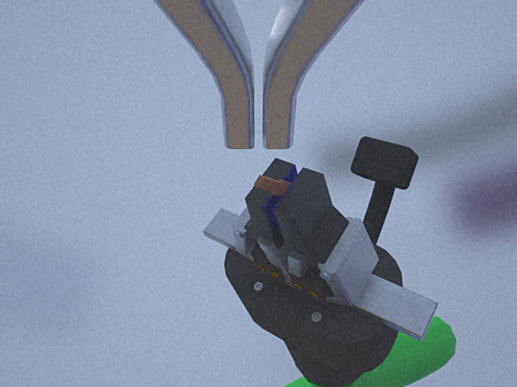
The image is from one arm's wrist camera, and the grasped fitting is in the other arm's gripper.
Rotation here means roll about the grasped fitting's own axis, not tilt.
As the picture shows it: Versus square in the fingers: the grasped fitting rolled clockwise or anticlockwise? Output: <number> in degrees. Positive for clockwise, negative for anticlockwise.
13

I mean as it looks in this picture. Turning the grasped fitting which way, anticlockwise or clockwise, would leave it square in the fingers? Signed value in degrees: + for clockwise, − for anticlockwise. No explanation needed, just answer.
-13

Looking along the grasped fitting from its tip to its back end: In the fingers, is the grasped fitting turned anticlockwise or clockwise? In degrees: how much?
clockwise, 13°
